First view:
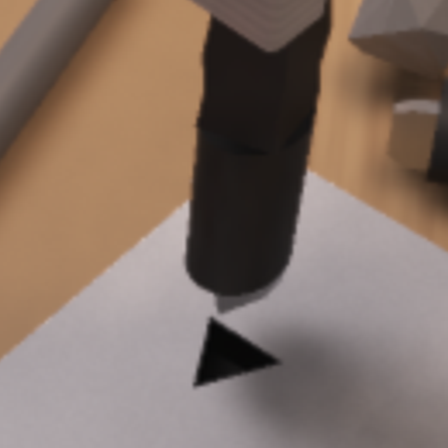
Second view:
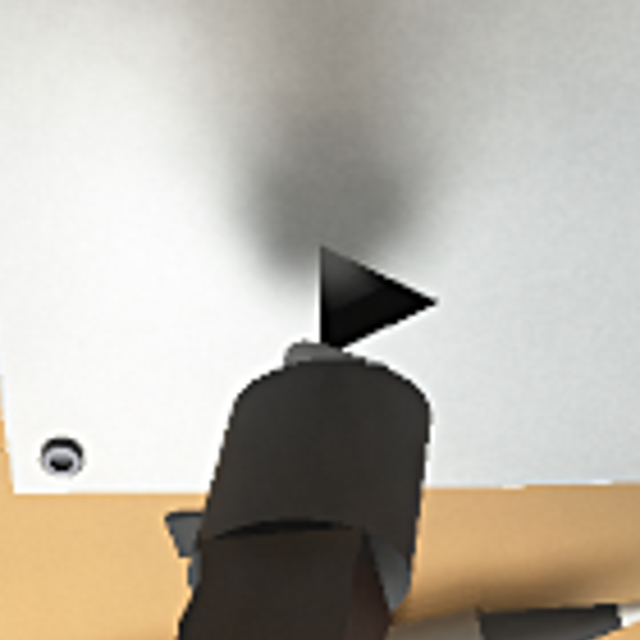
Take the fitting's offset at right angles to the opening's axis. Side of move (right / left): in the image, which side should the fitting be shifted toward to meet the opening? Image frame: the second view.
Right
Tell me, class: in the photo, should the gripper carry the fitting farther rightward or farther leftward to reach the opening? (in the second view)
It should carry it farther rightward.
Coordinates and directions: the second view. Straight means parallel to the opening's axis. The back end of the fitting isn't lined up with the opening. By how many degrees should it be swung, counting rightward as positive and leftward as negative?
+9°
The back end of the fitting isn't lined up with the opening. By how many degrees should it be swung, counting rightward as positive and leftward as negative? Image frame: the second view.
+9°
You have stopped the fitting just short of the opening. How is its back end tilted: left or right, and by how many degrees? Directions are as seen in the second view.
Left, 9°
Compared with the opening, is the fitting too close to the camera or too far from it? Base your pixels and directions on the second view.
Too far
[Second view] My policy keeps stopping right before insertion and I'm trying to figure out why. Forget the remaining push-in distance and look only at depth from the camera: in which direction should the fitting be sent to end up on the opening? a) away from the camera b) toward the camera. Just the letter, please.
b
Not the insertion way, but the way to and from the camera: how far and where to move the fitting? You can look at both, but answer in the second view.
1.1 mm closer to the camera
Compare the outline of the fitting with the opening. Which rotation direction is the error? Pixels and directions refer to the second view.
Counterclockwise
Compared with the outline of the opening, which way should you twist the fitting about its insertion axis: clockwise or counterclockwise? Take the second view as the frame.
Twist it clockwise.
